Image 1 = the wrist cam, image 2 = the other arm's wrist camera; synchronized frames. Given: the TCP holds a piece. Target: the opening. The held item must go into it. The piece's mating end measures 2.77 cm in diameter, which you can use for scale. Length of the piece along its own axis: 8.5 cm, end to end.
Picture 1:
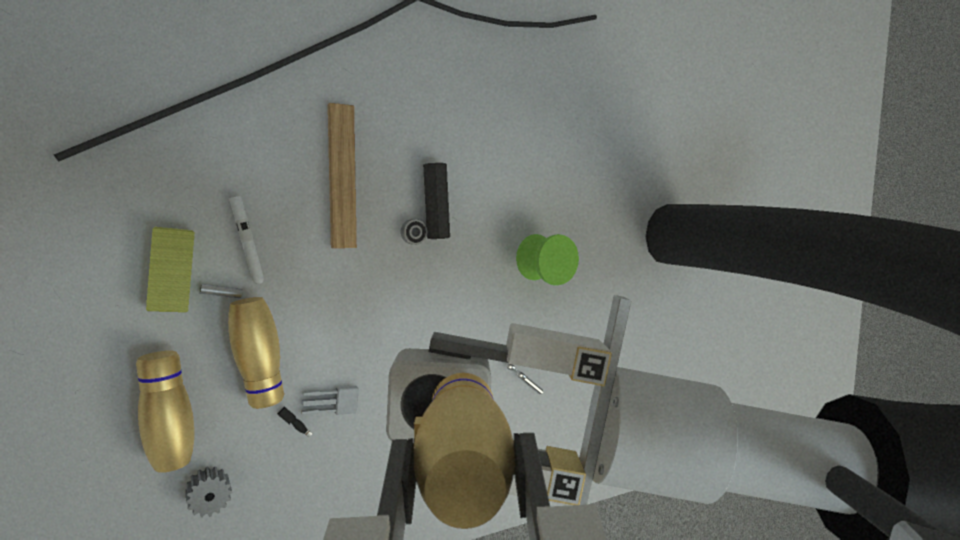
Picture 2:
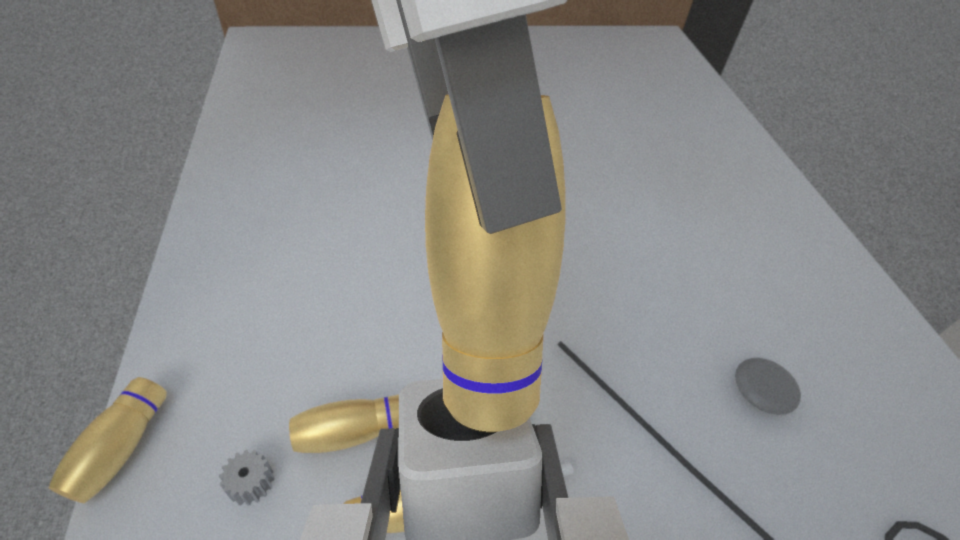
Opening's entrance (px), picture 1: (432, 404)
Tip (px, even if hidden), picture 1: (463, 400)
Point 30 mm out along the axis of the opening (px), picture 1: (428, 429)
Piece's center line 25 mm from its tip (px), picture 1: (463, 419)
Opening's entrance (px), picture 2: (464, 410)
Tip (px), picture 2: (491, 404)
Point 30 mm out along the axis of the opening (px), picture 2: (461, 326)
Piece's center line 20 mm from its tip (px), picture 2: (492, 343)
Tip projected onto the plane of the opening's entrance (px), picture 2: (491, 436)
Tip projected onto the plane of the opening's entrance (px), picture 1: (463, 392)
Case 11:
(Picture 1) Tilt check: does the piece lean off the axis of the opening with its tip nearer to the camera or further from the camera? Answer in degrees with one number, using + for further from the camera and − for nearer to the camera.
1
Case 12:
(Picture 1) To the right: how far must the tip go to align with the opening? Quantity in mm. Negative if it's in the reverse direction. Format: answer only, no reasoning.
-14.1
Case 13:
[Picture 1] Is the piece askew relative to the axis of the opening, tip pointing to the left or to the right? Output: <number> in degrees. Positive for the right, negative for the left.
0
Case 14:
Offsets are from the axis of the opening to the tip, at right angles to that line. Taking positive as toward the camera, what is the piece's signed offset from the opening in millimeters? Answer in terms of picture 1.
+7.0 mm
